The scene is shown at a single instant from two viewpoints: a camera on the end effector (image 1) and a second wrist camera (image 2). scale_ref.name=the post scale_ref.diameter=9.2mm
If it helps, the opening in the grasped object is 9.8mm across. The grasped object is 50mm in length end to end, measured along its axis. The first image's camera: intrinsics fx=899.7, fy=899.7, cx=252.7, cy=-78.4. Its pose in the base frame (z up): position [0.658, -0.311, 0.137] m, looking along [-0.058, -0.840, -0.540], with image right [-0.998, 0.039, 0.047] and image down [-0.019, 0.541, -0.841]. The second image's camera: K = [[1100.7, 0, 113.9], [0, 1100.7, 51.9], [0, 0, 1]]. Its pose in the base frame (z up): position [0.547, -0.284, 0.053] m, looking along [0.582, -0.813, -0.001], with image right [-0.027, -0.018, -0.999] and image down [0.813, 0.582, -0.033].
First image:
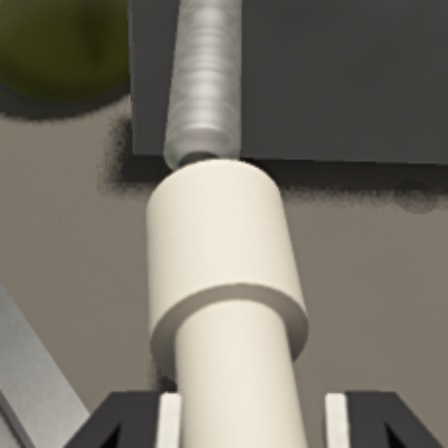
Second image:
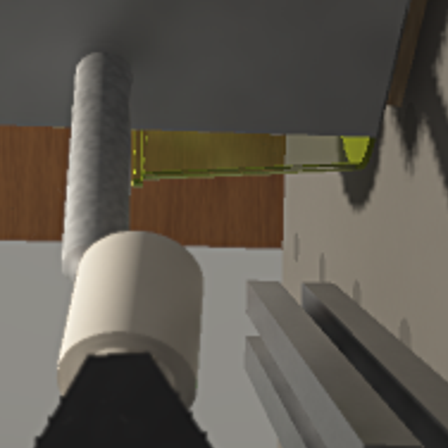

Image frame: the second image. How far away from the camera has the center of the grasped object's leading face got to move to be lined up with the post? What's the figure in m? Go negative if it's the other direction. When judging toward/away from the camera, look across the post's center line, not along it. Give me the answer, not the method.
0.0017
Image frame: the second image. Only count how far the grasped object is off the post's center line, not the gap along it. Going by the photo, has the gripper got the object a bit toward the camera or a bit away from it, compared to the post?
A bit toward the camera, 1.7 mm.
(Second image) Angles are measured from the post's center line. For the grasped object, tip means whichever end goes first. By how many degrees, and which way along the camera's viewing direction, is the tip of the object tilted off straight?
7° away from the camera
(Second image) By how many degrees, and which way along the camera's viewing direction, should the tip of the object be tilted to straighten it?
7° toward the camera
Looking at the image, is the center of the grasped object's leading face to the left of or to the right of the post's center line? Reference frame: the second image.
right
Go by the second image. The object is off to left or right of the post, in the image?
Right
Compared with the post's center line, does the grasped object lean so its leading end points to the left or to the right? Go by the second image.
right
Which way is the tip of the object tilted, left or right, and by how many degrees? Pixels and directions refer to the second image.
Right, 6 degrees
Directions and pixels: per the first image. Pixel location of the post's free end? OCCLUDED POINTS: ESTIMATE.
[201, 166]
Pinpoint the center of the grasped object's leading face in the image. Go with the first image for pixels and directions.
[214, 210]
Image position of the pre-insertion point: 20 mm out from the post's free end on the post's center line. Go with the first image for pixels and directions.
[191, 319]
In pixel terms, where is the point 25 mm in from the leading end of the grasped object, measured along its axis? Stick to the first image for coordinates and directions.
[237, 400]
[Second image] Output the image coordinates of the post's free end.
[95, 277]
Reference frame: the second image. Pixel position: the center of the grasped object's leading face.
[140, 278]
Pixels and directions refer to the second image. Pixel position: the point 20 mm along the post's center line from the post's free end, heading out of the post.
[89, 407]
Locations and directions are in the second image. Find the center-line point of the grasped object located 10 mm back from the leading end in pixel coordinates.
[133, 333]
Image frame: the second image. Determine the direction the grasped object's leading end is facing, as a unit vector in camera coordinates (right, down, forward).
[0.11, -0.50, 0.86]
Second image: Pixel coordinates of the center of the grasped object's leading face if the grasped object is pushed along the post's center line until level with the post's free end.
[140, 270]
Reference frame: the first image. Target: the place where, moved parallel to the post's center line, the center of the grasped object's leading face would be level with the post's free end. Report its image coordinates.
[214, 201]
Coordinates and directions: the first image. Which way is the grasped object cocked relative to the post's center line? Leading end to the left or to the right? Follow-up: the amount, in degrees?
left, 7°
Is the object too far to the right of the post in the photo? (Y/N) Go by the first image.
Y
